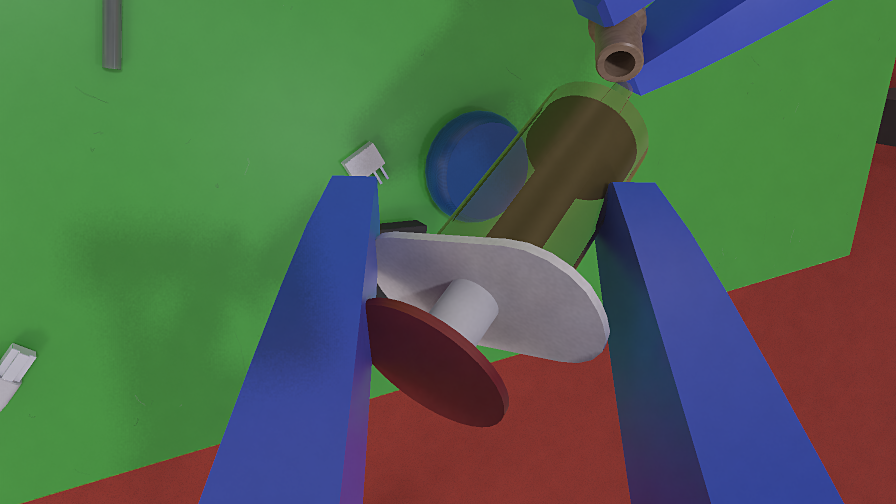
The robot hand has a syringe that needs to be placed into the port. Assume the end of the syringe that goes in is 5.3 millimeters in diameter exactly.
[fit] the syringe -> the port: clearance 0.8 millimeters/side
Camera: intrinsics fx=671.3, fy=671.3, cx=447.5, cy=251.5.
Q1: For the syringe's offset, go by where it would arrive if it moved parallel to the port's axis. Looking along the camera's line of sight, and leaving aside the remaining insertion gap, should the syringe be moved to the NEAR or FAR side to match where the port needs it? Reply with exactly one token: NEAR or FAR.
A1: FAR
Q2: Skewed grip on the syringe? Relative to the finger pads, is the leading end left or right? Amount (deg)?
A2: 32 deg right
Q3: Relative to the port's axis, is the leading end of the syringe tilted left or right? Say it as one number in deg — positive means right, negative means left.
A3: 24
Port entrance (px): (619, 64)
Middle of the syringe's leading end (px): (623, 88)
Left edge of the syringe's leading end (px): (613, 87)
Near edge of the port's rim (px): (618, 51)
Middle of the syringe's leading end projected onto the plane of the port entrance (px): (621, 59)
